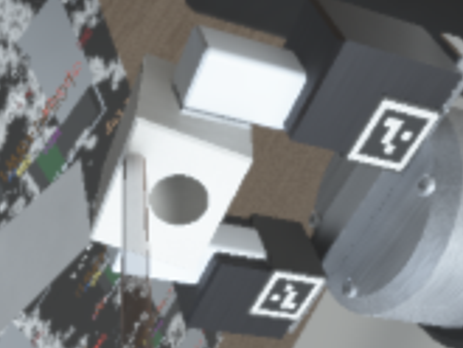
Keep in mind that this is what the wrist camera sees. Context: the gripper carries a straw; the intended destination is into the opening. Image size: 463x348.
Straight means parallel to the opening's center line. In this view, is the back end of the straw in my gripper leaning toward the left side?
No

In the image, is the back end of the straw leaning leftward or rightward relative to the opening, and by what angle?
Rightward, 4°

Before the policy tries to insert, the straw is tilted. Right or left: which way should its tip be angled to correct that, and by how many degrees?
Right, 4 degrees

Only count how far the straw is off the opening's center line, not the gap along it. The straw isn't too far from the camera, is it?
No, it isn't.

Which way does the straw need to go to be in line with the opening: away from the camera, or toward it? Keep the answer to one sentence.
It needs to go away from the camera.

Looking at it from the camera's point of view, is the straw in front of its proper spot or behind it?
front

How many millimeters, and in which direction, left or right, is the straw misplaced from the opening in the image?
10.2 mm, left

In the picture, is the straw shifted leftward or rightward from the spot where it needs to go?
It's shifted leftward.

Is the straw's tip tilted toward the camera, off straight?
No.

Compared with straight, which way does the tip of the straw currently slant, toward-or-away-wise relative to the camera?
Away from the camera

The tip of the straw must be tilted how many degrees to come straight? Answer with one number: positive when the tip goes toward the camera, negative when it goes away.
+5°
